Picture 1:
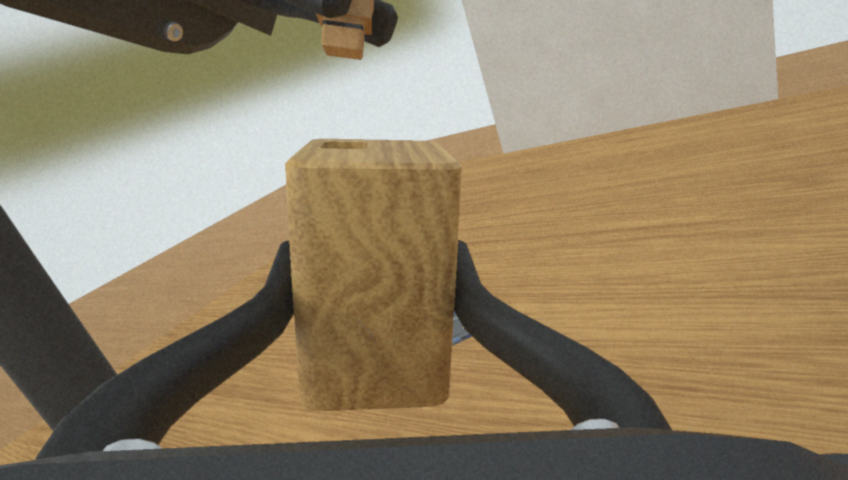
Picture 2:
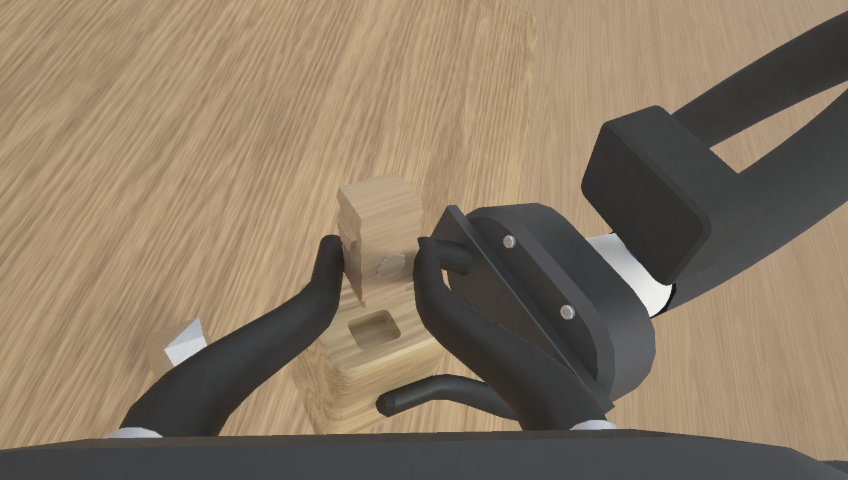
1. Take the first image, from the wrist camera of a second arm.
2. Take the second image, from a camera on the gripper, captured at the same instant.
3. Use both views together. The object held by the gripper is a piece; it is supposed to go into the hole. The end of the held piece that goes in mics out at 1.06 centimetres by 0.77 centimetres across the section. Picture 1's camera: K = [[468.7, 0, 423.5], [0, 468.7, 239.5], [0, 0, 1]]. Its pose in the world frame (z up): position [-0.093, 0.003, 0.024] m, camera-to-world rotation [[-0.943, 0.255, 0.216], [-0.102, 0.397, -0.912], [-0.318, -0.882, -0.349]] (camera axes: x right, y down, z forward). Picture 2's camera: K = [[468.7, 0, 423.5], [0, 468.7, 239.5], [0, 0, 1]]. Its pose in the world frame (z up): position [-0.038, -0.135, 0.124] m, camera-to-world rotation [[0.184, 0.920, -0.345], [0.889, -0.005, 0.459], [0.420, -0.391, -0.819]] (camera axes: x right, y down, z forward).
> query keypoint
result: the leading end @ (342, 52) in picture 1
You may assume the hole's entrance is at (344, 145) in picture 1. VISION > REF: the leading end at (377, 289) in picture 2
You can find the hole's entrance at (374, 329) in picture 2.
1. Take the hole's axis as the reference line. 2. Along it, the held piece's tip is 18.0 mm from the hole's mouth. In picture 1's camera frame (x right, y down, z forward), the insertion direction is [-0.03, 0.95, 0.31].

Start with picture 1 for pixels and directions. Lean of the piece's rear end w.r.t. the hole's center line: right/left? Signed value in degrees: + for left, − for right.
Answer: -5
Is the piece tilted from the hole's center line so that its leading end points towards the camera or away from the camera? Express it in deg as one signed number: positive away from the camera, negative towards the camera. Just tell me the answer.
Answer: -8
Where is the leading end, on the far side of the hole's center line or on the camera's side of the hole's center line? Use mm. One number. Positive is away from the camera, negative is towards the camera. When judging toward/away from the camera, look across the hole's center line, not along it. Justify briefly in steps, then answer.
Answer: Picture 1: leading end at (342, 52), hole at (344, 145)
Picture 2: leading end at (377, 289), hole at (374, 329)
Let g be the gap along the axis, d the offset away from picture 1's camera, and s the offset to the right in picture 1
s ≈ 0.0 mm
In picture 1 it looks 18.2 mm out along the axis: 0.99 g + 0.12 d = 18.2
In picture 2 it looks -1.9 mm across the axis (right is positive): -0.71 d - 0.7 s = -1.9
Solving: g = 18.1 mm, d = 2.7 mm
So: +2.7
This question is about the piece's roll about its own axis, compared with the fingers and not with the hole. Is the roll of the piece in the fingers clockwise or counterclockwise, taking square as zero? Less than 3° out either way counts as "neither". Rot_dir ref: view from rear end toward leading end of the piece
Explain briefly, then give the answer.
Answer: Across its leading end, its midline runs from (324, 50) to (361, 55)
Square in the fingers, that would run from (327, 52) to (359, 53)
So it's rolled about 27° counterclockwise
So: counterclockwise
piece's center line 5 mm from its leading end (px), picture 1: (344, 26)
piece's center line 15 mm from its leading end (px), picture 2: (378, 243)
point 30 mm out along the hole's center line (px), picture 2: (398, 251)
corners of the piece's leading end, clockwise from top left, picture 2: (350, 286), (390, 271), (405, 293), (364, 309)
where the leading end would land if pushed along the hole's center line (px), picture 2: (365, 332)
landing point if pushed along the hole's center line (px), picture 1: (344, 143)
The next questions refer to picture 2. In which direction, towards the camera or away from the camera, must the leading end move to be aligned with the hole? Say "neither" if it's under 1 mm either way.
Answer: away
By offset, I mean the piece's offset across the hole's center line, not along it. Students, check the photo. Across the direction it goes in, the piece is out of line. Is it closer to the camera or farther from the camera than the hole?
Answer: Closer
